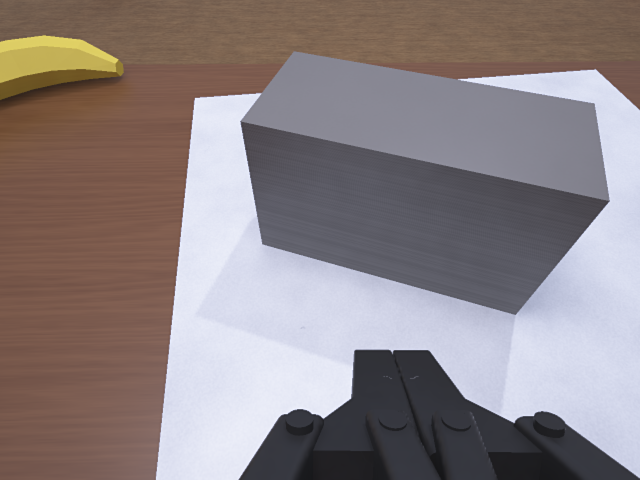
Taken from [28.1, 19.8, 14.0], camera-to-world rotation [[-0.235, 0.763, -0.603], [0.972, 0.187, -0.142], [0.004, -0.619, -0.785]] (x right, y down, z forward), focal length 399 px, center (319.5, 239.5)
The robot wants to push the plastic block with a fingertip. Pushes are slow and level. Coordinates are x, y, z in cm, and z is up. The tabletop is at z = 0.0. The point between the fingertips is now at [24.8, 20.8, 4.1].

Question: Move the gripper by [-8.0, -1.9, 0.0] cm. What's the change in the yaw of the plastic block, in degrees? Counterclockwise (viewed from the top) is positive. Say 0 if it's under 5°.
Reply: -23

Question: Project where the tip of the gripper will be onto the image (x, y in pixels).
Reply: [365, 165]

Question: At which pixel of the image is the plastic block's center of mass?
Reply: [405, 183]

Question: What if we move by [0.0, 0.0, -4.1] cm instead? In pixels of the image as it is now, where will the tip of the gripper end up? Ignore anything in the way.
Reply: [371, 434]
